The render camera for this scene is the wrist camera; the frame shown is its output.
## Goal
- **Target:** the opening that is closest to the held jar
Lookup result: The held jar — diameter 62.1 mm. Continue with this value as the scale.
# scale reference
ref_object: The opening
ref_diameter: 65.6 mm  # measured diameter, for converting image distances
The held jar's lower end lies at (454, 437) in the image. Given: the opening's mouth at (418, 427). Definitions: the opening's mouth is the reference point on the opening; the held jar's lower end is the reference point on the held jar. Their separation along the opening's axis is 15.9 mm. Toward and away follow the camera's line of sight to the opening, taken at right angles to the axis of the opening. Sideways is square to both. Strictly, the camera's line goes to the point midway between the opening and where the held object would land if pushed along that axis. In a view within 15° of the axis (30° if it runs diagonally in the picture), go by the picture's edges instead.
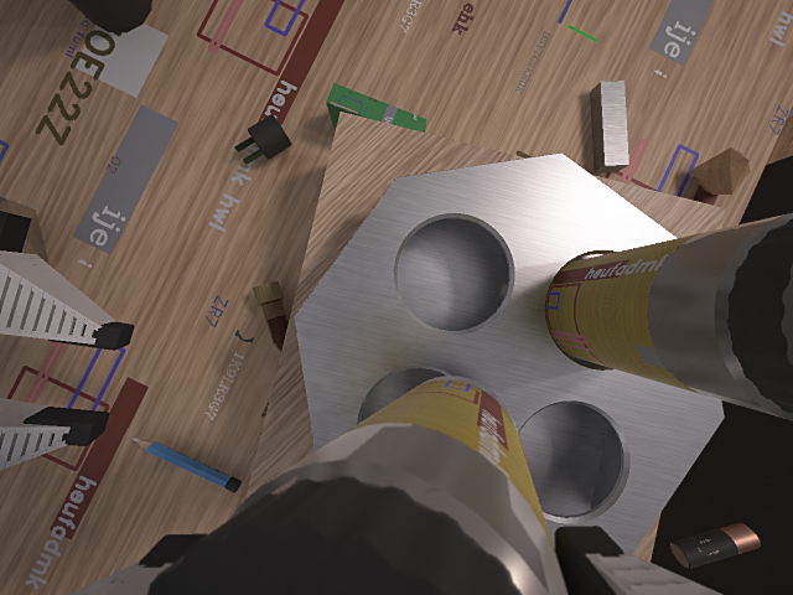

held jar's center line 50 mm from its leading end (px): (438, 478)
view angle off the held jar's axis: 17°
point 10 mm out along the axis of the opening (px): (420, 435)
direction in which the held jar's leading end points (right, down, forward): [0.29, 0.13, 0.95]
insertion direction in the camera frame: [-0.03, 0.02, 1.00]
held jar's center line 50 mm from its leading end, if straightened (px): (484, 499)
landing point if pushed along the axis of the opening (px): (448, 425)

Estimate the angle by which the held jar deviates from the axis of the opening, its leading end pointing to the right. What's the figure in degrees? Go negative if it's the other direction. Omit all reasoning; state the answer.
15

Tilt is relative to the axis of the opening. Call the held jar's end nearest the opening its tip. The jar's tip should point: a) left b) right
a

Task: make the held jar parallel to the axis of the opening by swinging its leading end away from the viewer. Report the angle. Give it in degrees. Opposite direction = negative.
-13

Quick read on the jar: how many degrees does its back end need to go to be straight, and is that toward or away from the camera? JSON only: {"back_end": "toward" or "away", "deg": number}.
{"back_end": "away", "deg": 13}
